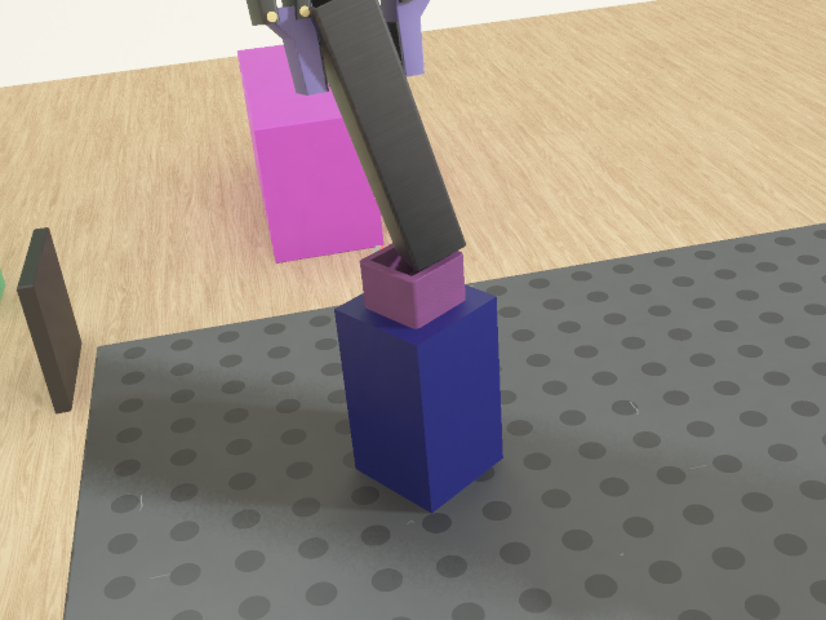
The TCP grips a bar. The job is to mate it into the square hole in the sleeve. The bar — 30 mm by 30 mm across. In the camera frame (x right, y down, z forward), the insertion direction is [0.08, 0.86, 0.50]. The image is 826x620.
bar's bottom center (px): (431, 248)
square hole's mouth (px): (411, 256)
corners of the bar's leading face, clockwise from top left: (395, 252), (444, 226), (467, 245), (416, 272)
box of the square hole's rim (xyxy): [369, 238, 452, 276]
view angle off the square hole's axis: 63 degrees
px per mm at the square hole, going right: 1.9
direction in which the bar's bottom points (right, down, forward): [0.33, 0.80, 0.51]
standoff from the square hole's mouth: 5 mm
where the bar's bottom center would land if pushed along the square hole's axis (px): (431, 256)

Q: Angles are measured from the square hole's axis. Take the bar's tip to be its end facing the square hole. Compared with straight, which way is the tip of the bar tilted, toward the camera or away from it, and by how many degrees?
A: Away from the camera, 2°

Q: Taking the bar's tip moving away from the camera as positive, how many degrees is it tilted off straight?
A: 2°

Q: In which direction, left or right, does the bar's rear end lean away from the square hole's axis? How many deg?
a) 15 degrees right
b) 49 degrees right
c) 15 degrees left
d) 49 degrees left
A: c

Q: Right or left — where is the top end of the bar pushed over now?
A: It is pushed over to the left.

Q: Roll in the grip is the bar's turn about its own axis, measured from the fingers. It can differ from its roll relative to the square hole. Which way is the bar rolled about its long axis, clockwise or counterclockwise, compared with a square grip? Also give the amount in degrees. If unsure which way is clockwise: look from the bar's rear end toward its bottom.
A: clockwise, 1 degree

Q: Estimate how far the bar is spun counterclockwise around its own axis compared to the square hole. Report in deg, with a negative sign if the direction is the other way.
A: -24
